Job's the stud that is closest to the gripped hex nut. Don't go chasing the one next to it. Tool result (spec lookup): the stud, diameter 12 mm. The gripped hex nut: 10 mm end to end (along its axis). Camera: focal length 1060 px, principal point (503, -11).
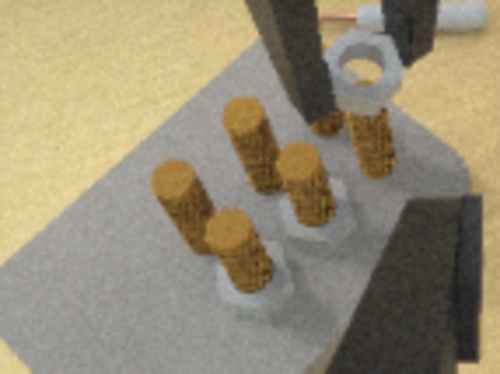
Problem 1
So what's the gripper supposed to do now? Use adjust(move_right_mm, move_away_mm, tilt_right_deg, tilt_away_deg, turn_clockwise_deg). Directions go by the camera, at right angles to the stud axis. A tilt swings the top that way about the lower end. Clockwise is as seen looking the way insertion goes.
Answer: adjust(-0.4, 0.9, -7, 7, 0)
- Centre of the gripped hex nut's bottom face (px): (361, 80)
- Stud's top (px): (363, 96)
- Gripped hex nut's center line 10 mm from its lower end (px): (362, 64)
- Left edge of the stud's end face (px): (342, 101)
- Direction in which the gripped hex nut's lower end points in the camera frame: [-0.15, 0.49, 0.86]
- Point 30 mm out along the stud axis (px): (350, 39)
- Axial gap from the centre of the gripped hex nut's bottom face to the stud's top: 11 mm
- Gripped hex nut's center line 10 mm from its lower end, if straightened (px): (356, 61)
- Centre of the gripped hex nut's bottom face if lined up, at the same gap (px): (359, 77)
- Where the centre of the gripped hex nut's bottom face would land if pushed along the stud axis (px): (365, 99)
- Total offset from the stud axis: 1 mm
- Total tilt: 10.0°
